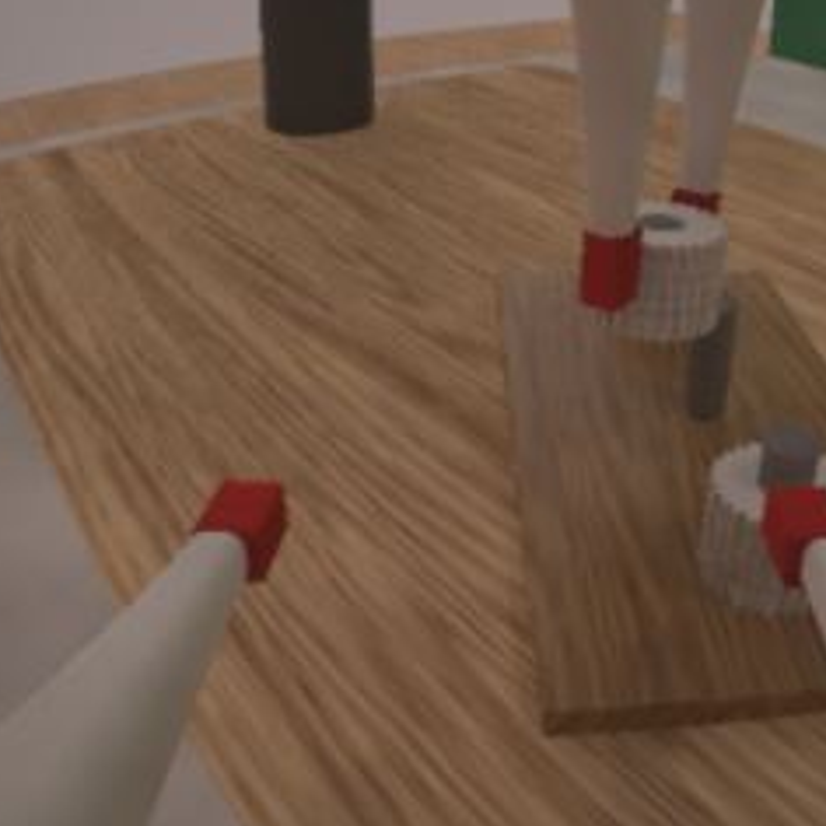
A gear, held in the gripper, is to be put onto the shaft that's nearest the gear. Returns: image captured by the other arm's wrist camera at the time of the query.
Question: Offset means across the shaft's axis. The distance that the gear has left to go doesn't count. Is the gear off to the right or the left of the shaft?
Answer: It's off to the left.

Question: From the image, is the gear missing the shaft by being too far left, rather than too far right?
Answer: Yes

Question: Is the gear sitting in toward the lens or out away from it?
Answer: in

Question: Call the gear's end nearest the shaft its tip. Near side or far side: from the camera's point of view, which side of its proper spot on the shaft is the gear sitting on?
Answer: Near side

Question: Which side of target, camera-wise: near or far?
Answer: Near.
